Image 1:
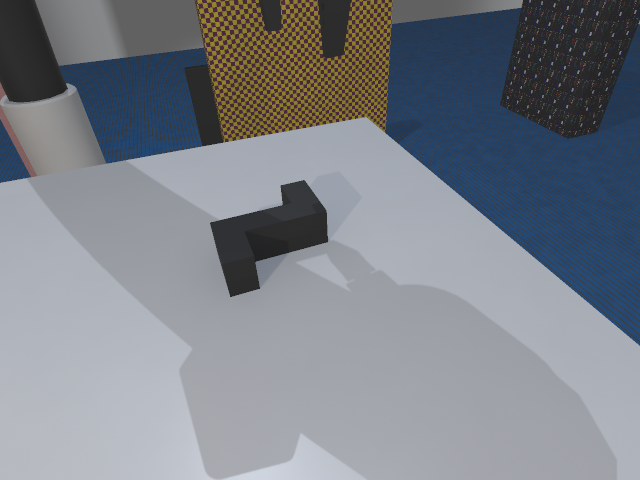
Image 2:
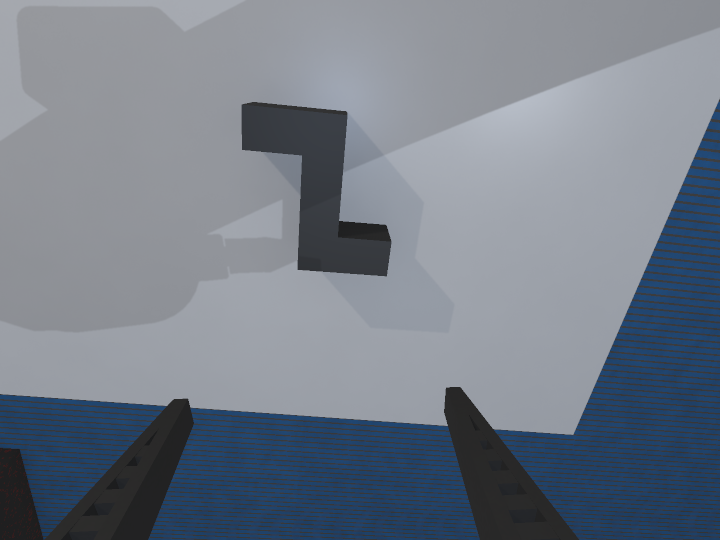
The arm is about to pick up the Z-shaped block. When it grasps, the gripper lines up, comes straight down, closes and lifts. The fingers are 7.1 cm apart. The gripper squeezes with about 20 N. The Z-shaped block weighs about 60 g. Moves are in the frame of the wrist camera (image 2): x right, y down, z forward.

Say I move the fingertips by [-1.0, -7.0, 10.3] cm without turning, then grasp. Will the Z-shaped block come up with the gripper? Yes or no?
Yes
